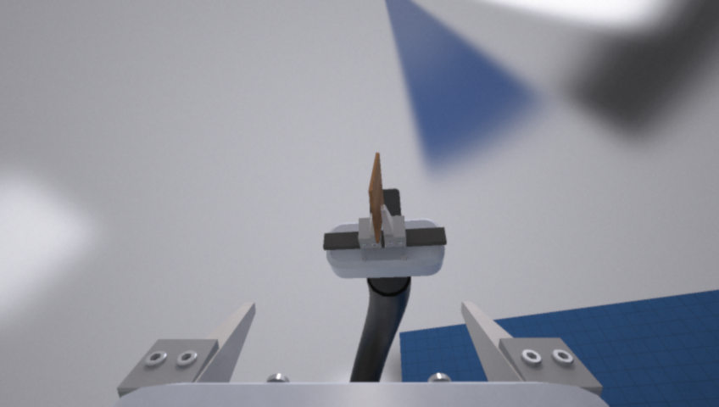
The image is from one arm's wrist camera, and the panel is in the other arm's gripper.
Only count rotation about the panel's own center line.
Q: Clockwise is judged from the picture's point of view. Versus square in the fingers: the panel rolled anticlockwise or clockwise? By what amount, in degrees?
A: clockwise, 9°
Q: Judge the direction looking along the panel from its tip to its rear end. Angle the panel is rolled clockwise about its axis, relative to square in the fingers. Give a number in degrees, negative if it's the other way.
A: 9
